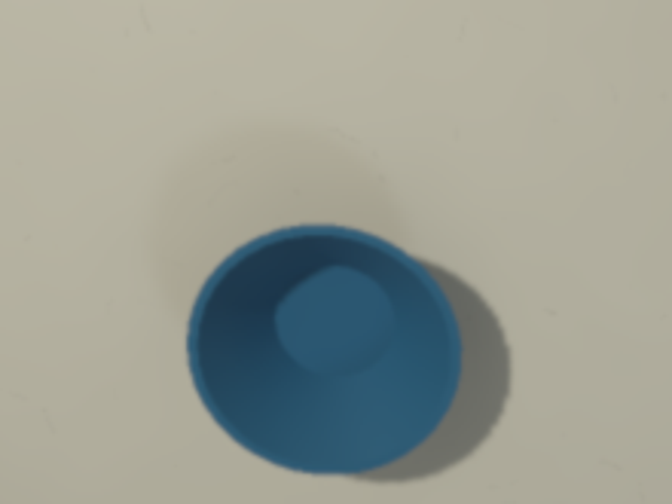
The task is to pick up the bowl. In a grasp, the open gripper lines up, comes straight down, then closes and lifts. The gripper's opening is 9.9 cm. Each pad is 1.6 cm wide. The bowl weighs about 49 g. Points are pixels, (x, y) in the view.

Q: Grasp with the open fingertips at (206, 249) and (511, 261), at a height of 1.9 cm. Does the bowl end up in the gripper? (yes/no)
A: no
